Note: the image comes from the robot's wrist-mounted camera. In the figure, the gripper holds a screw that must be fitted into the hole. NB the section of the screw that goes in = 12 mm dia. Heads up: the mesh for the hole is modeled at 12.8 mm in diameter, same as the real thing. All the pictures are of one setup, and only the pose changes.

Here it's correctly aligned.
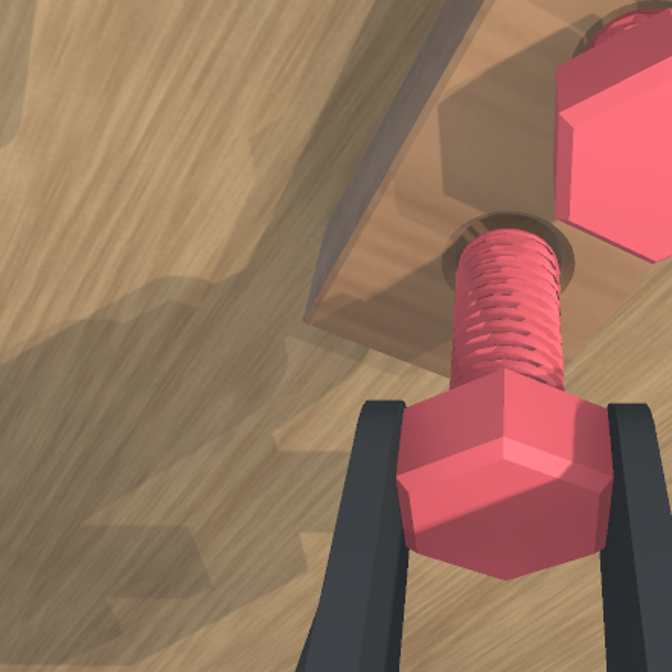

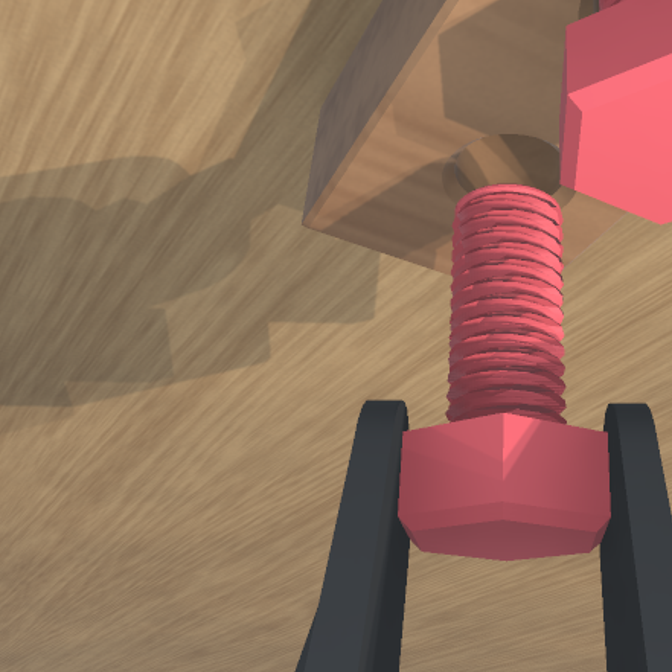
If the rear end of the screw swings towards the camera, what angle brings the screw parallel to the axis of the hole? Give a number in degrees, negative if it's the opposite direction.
6
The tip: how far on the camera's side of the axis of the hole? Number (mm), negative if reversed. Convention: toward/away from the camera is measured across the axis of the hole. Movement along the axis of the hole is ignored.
2
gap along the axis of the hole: 6 mm

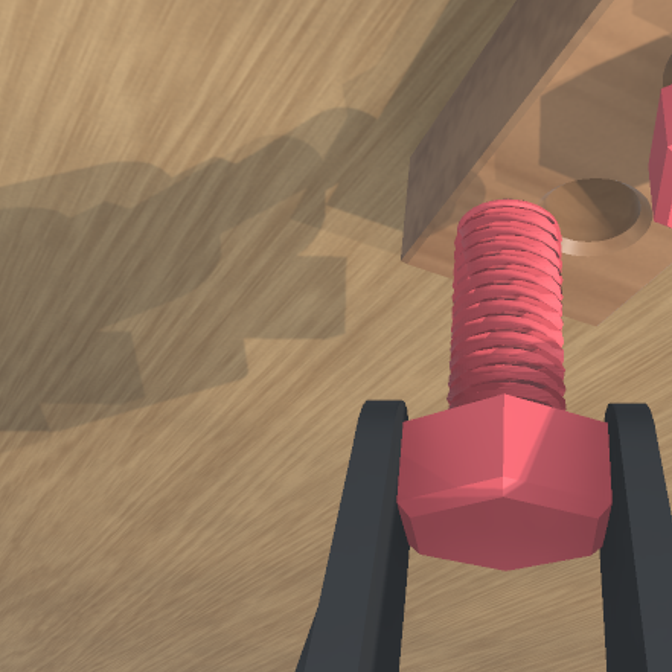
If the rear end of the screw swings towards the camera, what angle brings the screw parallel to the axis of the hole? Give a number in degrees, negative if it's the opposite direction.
0
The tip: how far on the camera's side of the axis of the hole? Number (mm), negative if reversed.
12
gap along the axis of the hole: 12 mm
